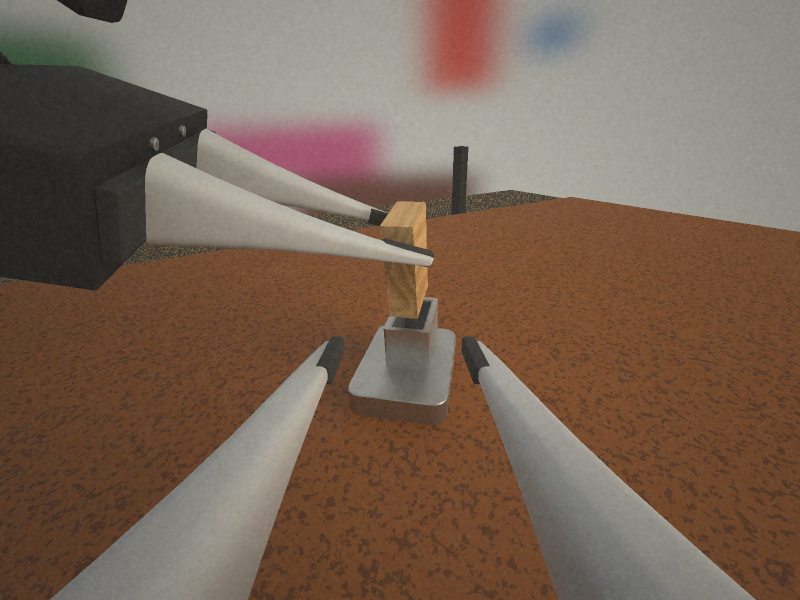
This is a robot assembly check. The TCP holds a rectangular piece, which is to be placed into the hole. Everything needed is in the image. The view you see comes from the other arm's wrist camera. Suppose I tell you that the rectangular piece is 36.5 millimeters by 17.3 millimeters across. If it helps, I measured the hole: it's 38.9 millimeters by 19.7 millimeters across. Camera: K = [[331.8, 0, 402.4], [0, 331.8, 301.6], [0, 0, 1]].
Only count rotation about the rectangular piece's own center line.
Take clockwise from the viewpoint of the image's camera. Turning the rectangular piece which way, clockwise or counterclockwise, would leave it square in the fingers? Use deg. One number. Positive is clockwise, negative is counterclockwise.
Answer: -26

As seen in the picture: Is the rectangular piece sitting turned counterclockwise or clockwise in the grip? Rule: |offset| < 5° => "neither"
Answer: clockwise

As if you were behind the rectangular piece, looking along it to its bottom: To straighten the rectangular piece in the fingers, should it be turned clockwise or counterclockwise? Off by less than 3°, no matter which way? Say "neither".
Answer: counterclockwise

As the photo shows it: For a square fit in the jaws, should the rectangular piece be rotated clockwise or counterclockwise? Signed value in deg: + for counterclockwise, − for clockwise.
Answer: 26

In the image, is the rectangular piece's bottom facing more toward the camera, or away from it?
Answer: away
